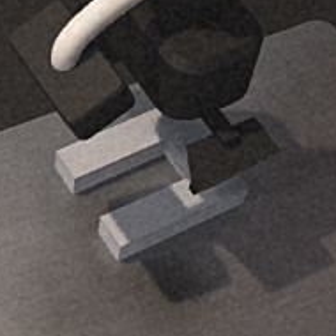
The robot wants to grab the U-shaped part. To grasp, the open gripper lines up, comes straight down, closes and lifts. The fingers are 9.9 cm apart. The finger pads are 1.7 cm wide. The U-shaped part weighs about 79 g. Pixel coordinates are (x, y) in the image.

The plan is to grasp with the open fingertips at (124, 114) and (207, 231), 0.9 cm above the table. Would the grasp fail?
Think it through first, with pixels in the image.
Way in: clear.
The fingers overlap it by 0.9 cm from their tips.
Width at the pads: 7.7 cm
Once gripped, the pads press on it head-on.
Weight: about 79 g
Center of mass: (156, 174), 0.6 cm horizontally from the middle of where it's gripped
The pads can hold that.
Answer: No.
